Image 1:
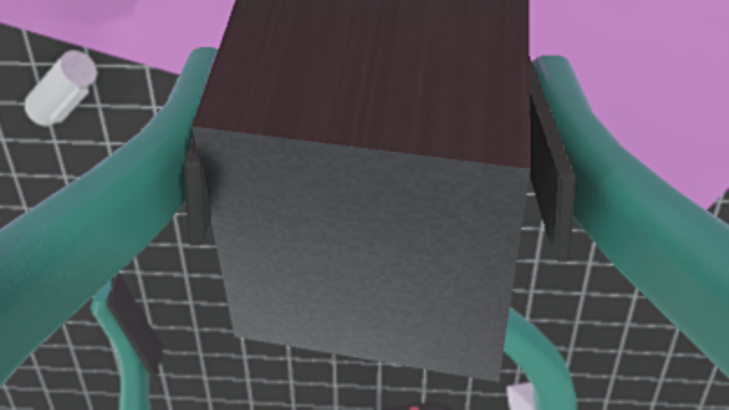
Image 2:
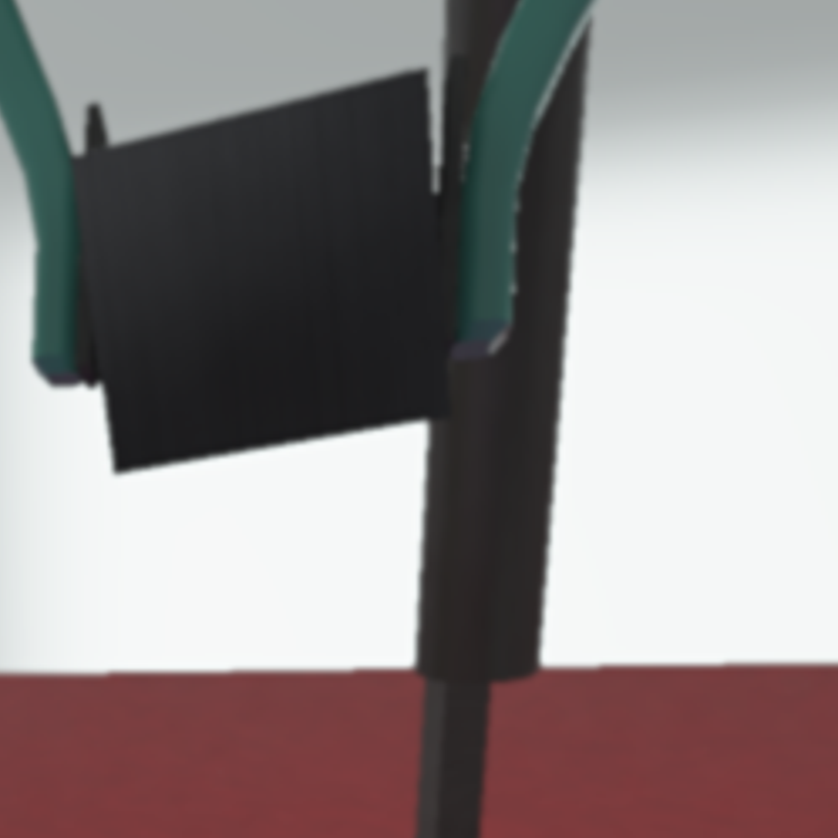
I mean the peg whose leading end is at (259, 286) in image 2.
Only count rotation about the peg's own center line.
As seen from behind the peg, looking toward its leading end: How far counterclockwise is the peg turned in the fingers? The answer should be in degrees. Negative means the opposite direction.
-7
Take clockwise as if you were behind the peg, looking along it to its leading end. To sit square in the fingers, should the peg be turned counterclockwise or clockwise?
counterclockwise
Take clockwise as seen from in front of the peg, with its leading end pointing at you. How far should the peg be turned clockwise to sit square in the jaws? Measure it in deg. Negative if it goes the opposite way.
7
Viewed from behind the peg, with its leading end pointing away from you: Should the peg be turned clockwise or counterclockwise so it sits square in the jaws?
counterclockwise
